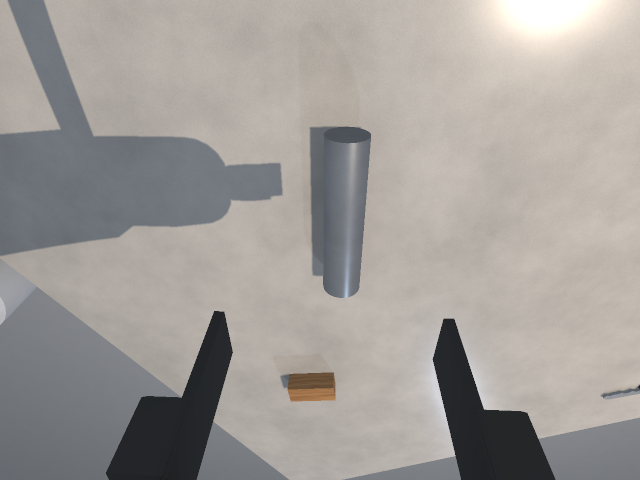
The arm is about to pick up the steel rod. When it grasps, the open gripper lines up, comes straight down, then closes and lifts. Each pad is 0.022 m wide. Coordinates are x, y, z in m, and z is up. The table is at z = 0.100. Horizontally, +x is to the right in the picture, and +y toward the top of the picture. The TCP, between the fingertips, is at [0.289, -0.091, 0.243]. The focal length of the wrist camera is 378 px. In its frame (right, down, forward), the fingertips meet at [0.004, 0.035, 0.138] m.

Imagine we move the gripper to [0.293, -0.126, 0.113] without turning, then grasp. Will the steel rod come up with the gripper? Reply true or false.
true
